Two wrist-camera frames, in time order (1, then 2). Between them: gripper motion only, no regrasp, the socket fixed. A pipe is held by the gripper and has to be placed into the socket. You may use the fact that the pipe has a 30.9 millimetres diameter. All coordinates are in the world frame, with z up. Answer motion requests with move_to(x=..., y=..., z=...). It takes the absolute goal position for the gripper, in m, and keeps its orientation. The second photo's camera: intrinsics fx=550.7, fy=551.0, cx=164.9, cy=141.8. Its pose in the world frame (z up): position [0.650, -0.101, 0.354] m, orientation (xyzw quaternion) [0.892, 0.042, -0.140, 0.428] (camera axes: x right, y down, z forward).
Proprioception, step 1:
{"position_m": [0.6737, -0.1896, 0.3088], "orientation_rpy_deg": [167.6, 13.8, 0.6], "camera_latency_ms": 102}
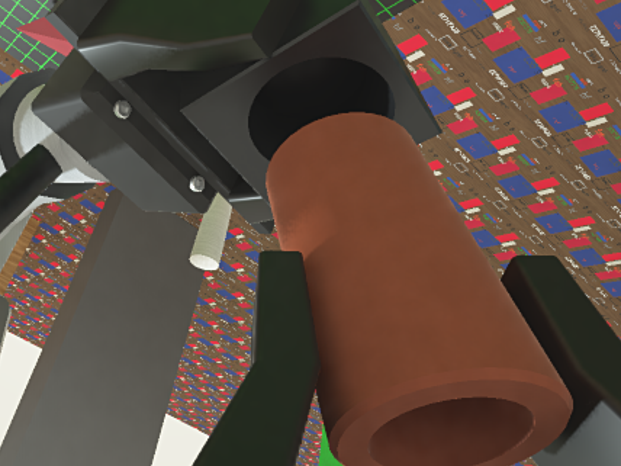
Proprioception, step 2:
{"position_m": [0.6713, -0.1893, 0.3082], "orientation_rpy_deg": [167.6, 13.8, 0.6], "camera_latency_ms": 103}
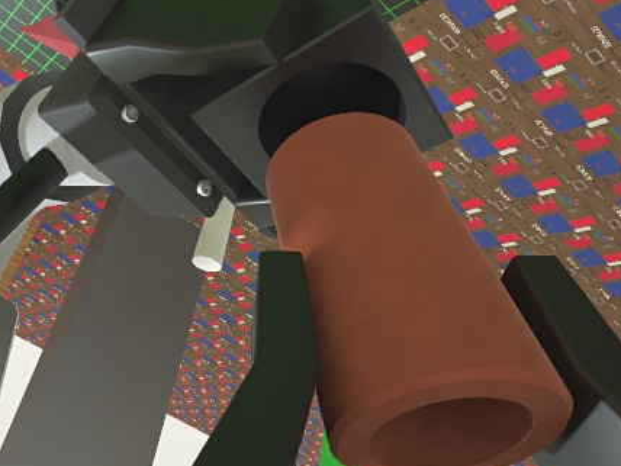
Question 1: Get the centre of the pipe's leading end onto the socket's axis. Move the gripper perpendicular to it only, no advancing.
move_to(x=0.6703, y=-0.1849, z=0.3074)
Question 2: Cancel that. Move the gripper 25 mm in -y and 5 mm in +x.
move_to(x=0.6763, y=-0.2143, z=0.3082)
